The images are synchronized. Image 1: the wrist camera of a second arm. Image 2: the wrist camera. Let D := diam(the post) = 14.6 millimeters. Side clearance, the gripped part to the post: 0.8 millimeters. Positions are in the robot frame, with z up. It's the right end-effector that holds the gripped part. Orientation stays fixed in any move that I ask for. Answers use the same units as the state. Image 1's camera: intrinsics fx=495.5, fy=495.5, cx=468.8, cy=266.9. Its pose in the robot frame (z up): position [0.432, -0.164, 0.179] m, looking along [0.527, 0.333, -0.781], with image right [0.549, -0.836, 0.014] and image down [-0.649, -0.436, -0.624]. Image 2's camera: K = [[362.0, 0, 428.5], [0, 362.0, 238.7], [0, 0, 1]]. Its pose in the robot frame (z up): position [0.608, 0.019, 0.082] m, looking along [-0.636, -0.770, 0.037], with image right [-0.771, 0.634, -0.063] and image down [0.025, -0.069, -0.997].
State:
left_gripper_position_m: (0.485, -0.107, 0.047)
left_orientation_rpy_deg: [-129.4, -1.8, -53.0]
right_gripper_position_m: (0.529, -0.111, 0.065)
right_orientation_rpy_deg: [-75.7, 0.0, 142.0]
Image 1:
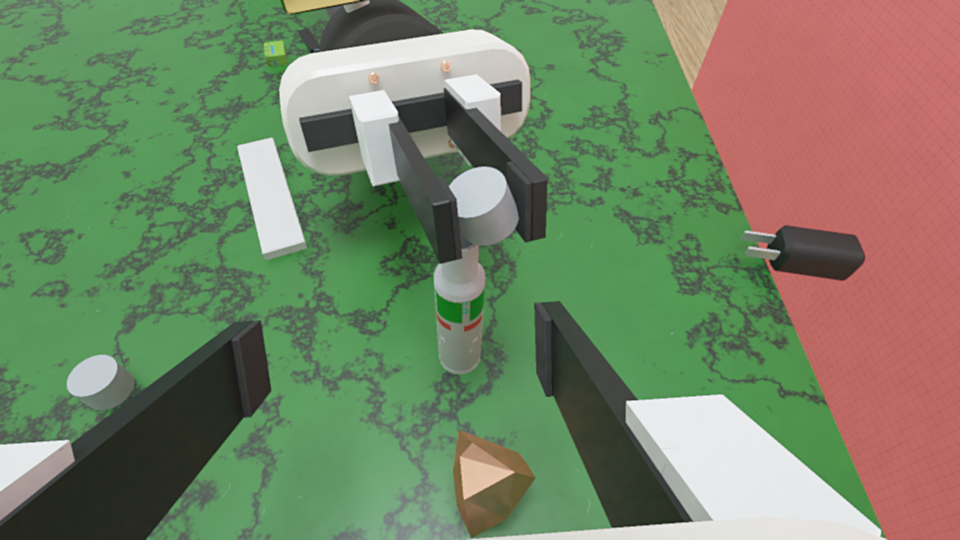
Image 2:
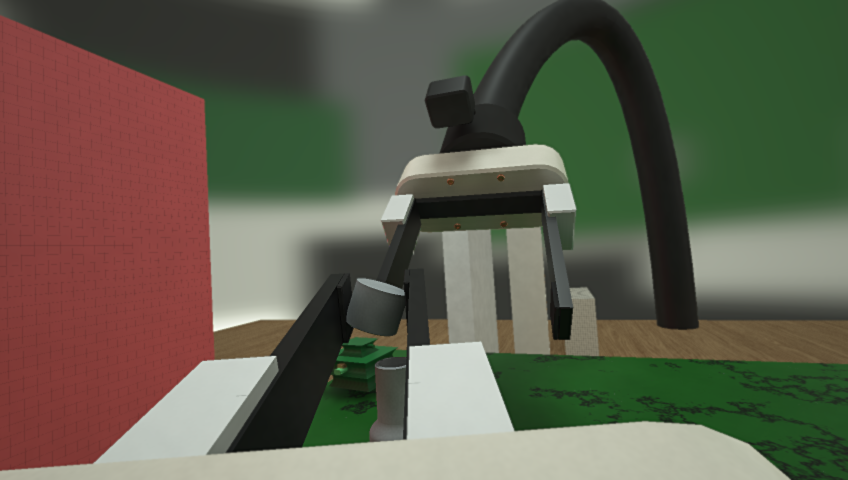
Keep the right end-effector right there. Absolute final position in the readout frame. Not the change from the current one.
(0.529, -0.111, 0.065)

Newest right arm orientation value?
[-75.7, 0.0, 142.0]
